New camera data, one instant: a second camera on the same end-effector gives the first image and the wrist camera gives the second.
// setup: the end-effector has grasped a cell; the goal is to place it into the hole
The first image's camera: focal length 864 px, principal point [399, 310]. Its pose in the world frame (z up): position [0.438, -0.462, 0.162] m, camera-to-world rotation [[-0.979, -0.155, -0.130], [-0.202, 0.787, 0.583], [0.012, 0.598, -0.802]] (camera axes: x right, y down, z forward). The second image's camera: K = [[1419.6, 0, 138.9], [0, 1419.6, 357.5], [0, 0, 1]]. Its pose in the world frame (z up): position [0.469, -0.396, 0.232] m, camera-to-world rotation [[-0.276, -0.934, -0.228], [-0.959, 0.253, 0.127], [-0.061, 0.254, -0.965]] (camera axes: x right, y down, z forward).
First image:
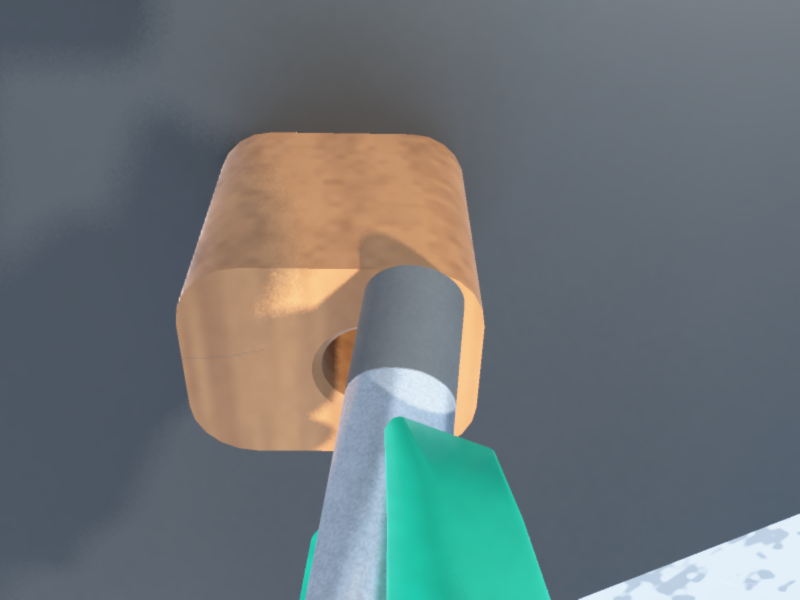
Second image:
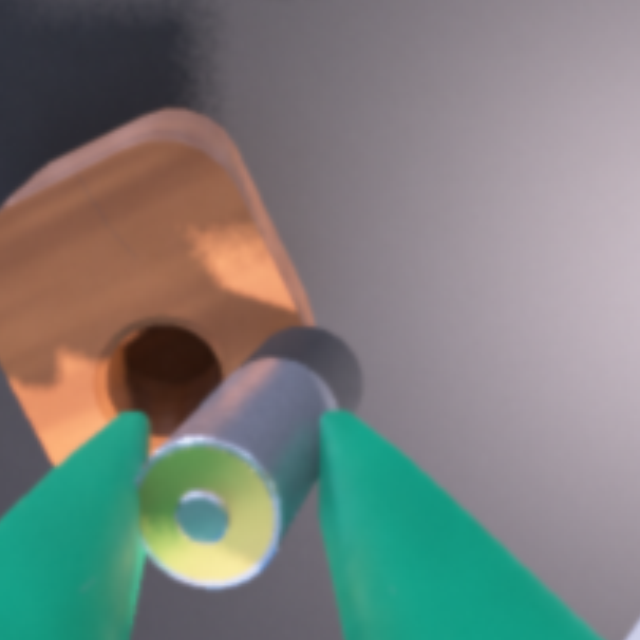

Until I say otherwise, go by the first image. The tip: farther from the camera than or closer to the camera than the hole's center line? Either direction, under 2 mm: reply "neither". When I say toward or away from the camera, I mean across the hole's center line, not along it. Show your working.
The first image: tip at [414, 298], hole at [369, 371]
The second image: tip at [305, 381], hole at [163, 384]
Let g be the gap along the axis, d the offset away from the first image's camera, and s the offset to the right in the first image
s ≈ 6.7 mm
In the first image it looks -10.3 mm out along the axis: 0.65 g + 0.76 d - 0.03 s = -10.3
In the second image it looks 17.2 mm across the axis (right is positive): -0.81 d + 0.59 s = 17.2
Solving: g = 3.6 mm, d = -16.4 mm
=> closer

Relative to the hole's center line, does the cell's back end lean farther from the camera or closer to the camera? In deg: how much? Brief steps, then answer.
If it were straight, the cell would be seen about 36° from end-on
It's seen about 48° from end-on
Its back end leans 48 - 36 = 12° farther from the camera, so its tip points closer to the camera
=> farther, 12°

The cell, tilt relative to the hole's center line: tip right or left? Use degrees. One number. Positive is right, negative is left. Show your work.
Tip at [414, 298]
30 mm back along its center line: [388, 484]
If it were straight, that would be at [421, 454]
The difference has a component of 32.2 px left
At about 8.63 px/mm, that's 32.2 / 8.63 = 3.7 mm
Its back end leans asin(3.7 / 30) = 7° that way, so its tip points right
=> 7

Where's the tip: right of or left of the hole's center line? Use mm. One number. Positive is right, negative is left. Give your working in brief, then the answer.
Tip at [414, 298], hole at [369, 371]
Gap along the axis ≈ 3.5 mm
Pushed straight in, it lands at [413, 284]
Its miss has a component of 44.9 px right
Scale that way ≈ 6.66 px/mm
Offset = 44.9 / 6.66 = 6.7 mm
=> 6.7

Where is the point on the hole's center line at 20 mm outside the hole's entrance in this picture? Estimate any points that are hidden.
[367, 466]

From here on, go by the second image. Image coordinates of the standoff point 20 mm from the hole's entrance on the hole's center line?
[156, 432]

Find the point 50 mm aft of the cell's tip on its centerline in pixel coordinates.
[204, 515]

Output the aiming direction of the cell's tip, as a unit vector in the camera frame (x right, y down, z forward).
[0.29, -0.23, 0.93]

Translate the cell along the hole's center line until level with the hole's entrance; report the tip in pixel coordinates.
[304, 374]

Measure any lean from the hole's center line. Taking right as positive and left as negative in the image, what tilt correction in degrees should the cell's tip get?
-13°

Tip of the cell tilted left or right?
Right

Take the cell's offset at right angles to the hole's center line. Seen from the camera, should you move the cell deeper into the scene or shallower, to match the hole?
Deeper

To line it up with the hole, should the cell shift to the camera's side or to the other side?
the other side
